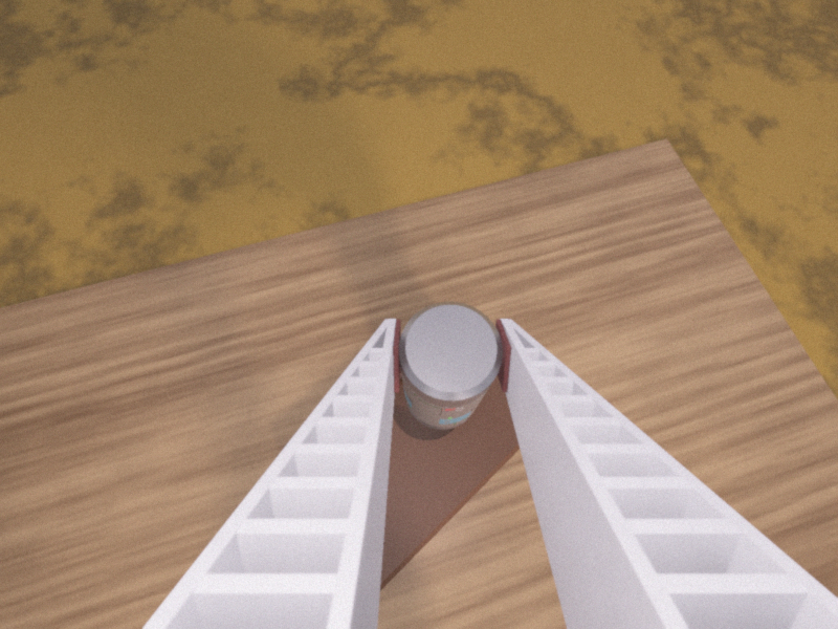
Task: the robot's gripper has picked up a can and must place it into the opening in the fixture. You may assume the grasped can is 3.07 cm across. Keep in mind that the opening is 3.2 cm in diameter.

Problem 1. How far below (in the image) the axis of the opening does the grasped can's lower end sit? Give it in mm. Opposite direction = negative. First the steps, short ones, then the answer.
Bottom at [441, 393], opening at [427, 402]
Gap along the axis ≈ 8.8 mm
Pushed straight in, it lands at [440, 397]
Its miss has a component of 5.5 px toward the top of the picture
Scale that way ≈ 2.27 px/mm
Offset = 5.5 / 2.27 = 2.4 mm
Answer: -2.4
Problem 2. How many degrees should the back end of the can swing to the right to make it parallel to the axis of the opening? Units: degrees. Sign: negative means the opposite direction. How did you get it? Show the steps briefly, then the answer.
Bottom at [441, 393]
50 mm back along its center line: [448, 359]
If it were straight, that would be at [448, 359]
The difference has a component of 0.0 px to the left
At about 3.13 px/mm, that's 0.0 / 3.13 = 0.0 mm
Its back end leans asin(0.0 / 50) = 0° that way
Answer: 0
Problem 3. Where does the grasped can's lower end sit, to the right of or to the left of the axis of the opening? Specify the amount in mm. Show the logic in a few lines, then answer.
Bottom at [441, 393], opening at [427, 402]
Gap along the axis ≈ 8.8 mm
Pushed straight in, it lands at [440, 397]
Its miss has a component of 13.2 px to the right
Scale that way ≈ 2.28 px/mm
Offset = 13.2 / 2.28 = 5.8 mm
Answer: right, 5.8 mm
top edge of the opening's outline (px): [427, 367]
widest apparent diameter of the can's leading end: 63 px
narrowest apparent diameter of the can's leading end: 62 px
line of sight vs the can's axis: 12°
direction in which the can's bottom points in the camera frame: [0.00, 0.37, 0.93]
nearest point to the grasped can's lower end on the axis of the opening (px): [427, 398]
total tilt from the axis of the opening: 0°
